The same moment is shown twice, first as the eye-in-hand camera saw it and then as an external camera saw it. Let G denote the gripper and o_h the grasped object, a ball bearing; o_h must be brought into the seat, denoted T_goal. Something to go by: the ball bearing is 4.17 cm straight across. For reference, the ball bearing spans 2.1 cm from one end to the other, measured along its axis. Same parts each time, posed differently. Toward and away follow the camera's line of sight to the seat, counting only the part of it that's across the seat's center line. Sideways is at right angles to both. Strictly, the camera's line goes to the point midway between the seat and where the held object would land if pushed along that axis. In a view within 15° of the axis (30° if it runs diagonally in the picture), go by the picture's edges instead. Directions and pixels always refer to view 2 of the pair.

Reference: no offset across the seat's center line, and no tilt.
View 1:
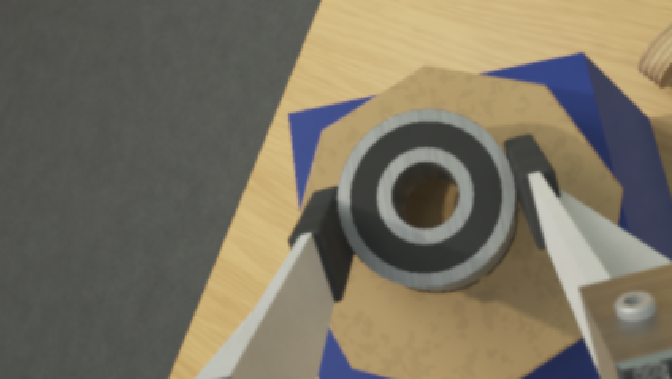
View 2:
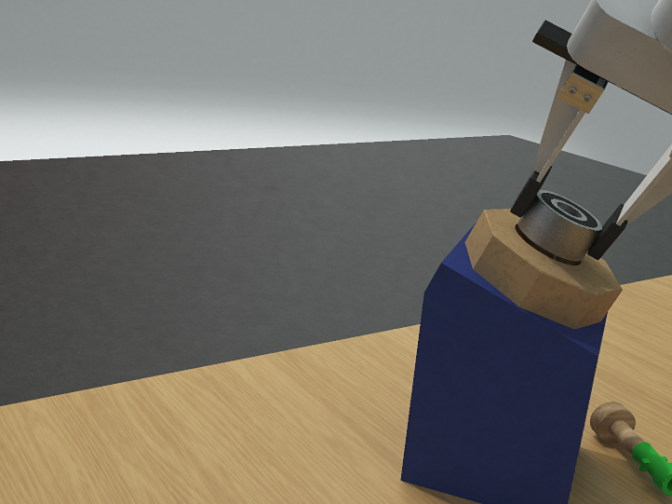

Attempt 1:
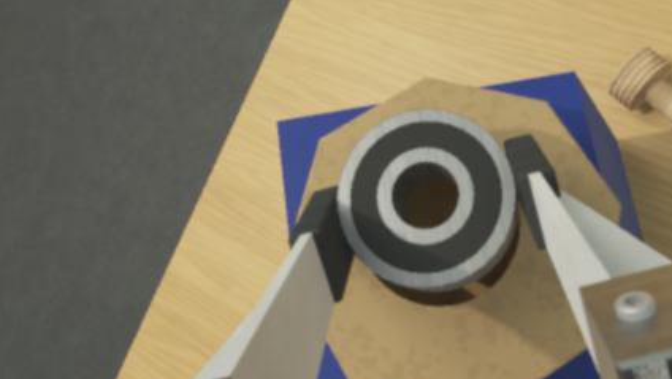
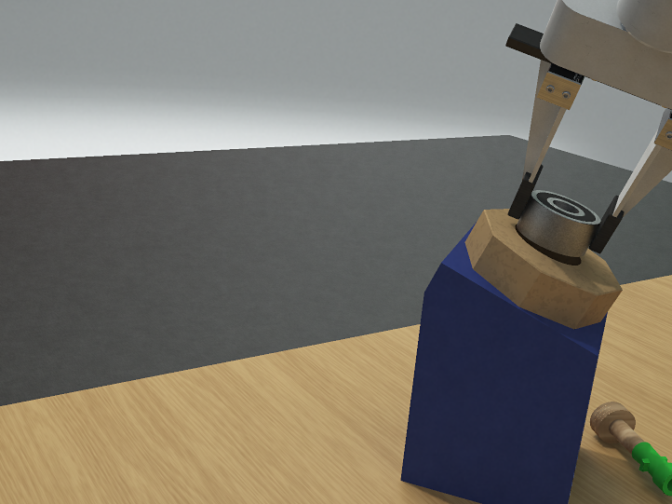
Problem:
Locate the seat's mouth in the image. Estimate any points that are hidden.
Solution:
(548, 243)
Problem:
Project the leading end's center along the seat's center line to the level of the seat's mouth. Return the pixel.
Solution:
(548, 242)
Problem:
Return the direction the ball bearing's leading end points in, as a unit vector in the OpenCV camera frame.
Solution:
[-0.31, 0.86, 0.41]
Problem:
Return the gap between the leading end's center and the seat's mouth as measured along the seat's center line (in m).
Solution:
0.002 m

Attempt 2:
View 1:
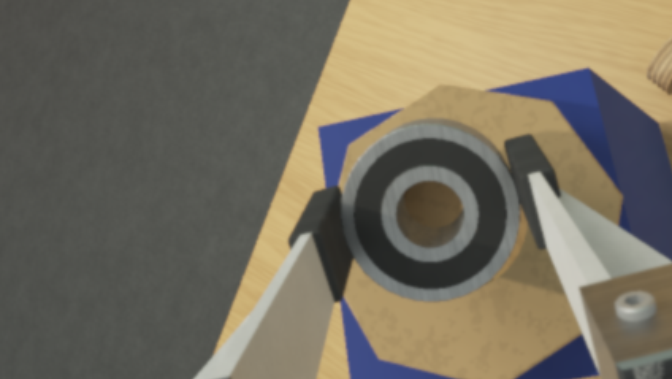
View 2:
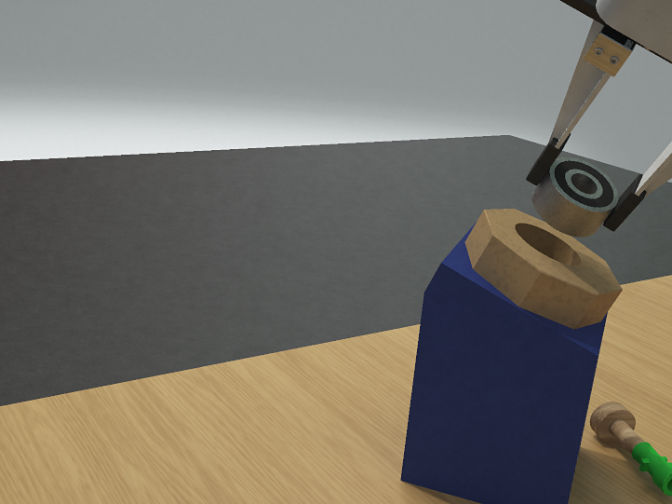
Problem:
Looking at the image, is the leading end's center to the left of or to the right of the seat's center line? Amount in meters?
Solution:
left, 0.002 m
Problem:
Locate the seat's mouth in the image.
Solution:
(548, 243)
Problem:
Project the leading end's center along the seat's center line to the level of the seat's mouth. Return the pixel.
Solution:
(545, 241)
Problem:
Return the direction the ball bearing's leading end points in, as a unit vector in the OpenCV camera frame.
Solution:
[-0.28, 0.63, 0.72]
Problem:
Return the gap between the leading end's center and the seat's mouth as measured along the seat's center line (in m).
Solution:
0.022 m

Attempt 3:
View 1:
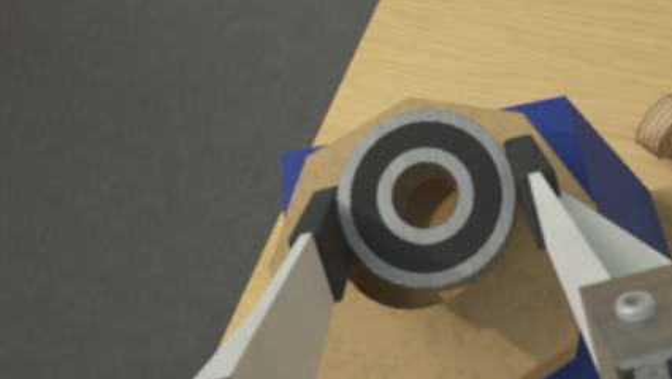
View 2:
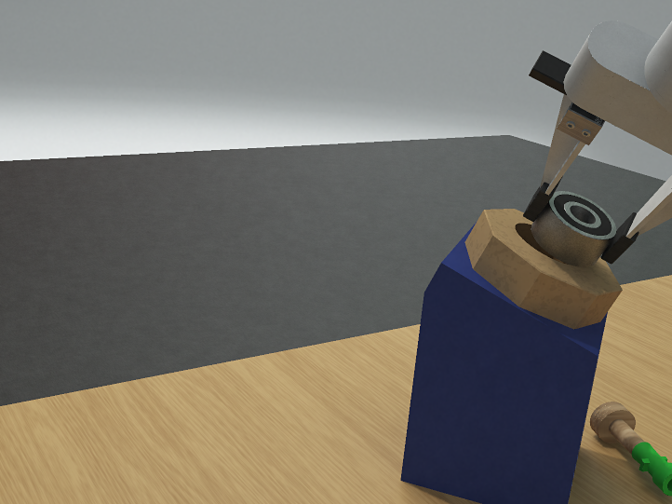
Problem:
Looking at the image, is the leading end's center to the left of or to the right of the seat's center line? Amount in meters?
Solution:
right, 0.007 m
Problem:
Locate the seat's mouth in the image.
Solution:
(548, 243)
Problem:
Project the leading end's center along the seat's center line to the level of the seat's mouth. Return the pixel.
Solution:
(559, 249)
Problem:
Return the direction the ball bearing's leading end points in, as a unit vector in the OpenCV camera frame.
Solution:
[-0.33, 0.72, 0.61]
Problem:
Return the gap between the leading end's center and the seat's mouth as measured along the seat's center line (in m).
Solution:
0.005 m
